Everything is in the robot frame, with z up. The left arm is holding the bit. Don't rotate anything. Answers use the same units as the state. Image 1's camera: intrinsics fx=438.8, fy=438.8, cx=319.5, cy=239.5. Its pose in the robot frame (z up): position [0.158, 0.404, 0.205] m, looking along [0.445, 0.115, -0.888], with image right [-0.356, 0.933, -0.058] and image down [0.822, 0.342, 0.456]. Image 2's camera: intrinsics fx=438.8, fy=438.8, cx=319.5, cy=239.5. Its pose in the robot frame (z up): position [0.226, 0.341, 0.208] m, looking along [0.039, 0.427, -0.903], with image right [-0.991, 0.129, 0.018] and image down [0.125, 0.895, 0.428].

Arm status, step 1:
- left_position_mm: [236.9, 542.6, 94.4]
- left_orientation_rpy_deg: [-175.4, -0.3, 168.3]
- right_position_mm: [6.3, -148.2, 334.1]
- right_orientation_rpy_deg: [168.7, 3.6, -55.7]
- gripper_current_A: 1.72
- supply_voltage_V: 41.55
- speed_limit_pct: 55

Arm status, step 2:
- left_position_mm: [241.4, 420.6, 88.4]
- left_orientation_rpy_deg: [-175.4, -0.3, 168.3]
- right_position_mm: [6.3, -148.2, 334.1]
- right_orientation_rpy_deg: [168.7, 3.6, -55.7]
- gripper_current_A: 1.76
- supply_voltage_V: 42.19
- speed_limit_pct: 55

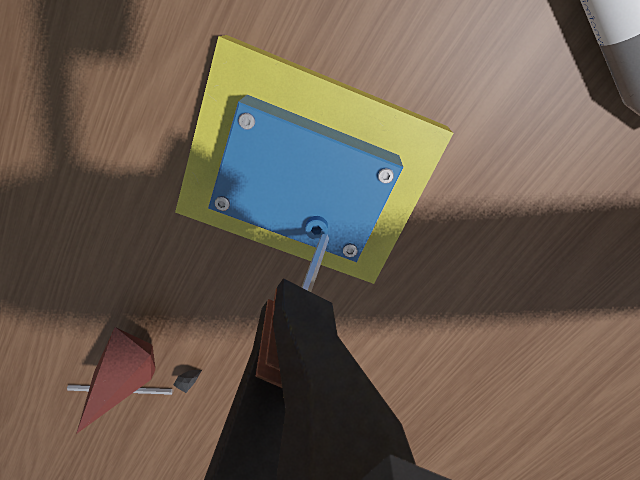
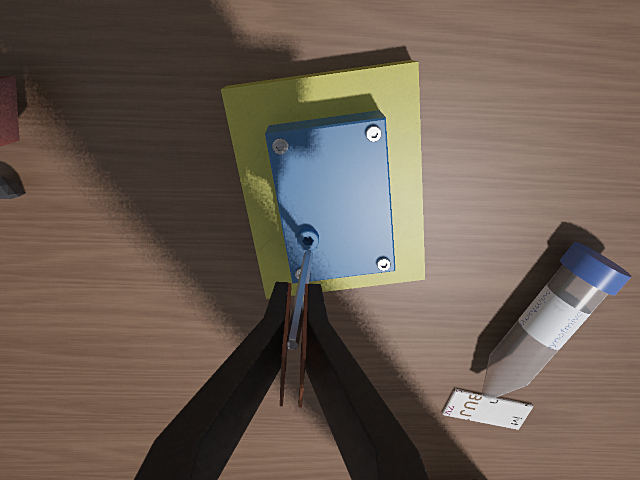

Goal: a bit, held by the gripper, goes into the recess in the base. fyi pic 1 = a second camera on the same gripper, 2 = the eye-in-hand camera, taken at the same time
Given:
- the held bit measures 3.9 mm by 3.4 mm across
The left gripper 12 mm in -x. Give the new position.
[229.4, 420.6, 88.4]

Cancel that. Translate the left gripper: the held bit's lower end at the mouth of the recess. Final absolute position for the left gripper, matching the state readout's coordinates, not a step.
[241.2, 416.5, 85.2]

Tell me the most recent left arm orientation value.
[-175.4, -0.3, 168.3]
